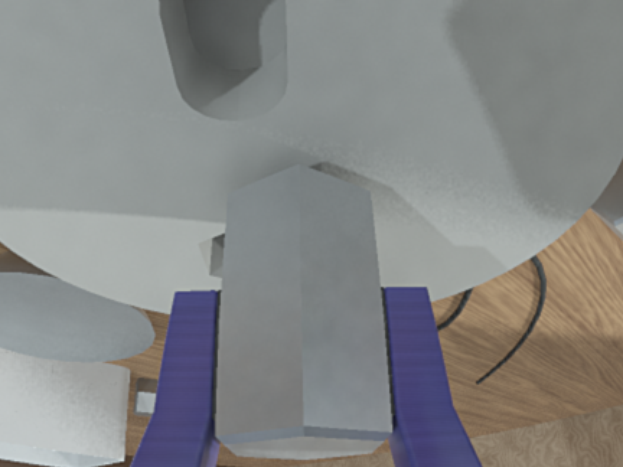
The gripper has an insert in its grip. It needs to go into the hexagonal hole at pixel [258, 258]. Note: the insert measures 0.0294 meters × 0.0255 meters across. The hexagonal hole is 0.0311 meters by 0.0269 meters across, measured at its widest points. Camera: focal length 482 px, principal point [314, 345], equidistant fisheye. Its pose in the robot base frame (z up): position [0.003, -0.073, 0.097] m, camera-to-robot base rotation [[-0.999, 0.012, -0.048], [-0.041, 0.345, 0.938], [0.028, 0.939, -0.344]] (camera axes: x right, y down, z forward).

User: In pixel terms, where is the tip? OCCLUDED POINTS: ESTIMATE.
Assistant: [299, 210]

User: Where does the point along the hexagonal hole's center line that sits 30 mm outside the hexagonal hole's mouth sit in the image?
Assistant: [255, 377]

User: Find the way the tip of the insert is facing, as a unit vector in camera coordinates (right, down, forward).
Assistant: [-0.03, -0.94, 0.34]

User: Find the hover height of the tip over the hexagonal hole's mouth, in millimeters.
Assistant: 4.6 mm

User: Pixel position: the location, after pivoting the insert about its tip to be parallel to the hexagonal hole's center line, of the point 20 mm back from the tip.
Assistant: [301, 303]

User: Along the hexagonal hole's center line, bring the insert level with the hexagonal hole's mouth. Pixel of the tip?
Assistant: [299, 191]

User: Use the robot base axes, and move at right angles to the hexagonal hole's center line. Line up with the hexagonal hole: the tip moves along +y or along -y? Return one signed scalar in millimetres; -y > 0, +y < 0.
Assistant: -26.0

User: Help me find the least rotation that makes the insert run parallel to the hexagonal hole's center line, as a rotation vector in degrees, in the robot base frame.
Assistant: [0, 0, 0]

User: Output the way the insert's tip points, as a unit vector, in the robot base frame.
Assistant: [0.00, 0.00, -1.00]

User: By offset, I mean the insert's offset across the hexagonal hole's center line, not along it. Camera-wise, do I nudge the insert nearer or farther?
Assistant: farther

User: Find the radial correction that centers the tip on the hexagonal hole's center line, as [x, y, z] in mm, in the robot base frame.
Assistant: [9.7, 26.0, 0.0]

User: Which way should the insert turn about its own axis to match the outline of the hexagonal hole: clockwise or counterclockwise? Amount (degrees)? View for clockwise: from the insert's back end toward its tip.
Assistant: Clockwise, 0.2 deg

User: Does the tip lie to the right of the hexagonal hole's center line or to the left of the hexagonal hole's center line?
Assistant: Right

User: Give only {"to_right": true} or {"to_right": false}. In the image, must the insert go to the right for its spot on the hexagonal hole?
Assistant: {"to_right": false}
